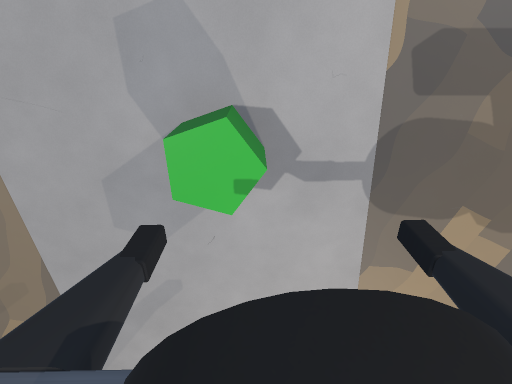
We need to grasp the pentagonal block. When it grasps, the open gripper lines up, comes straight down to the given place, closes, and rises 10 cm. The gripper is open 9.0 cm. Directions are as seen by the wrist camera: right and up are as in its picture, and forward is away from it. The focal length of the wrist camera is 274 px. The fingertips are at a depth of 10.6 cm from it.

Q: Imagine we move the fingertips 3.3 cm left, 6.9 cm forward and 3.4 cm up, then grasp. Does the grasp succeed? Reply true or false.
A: true

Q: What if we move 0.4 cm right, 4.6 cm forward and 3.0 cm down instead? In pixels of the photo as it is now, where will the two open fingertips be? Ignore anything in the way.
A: (200, 275) and (362, 272)

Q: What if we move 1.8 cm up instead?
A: (166, 186) and (398, 182)

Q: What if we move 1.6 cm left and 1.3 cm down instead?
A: (124, 267) and (356, 263)

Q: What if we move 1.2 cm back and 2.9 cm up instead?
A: (154, 155) and (415, 150)

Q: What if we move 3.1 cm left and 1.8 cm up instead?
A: (85, 187) and (318, 182)

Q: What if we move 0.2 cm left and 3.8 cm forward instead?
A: (186, 222) and (357, 219)

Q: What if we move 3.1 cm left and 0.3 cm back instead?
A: (81, 235) and (320, 230)

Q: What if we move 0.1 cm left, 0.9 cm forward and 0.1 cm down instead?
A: (171, 233) and (384, 229)
